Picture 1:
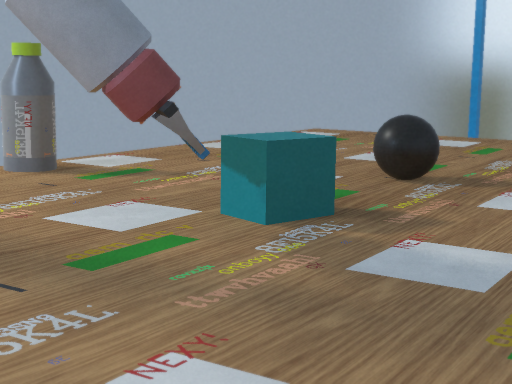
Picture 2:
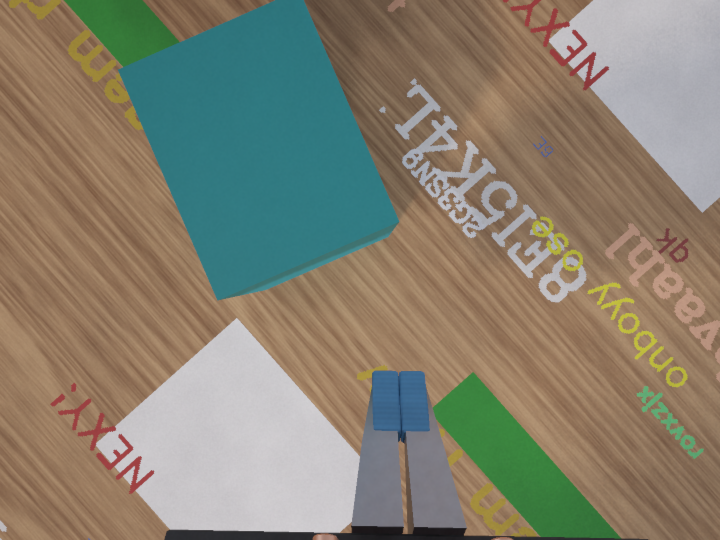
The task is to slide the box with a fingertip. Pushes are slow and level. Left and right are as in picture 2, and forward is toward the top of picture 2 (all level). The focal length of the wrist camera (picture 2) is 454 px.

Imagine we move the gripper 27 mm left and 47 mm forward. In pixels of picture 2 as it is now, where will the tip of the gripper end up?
[304, 217]

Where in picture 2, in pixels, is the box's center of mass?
[279, 169]

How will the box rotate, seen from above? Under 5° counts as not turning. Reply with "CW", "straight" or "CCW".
straight

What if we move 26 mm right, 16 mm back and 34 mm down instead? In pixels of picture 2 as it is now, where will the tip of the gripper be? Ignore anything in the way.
[462, 400]

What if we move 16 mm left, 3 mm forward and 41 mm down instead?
[347, 343]
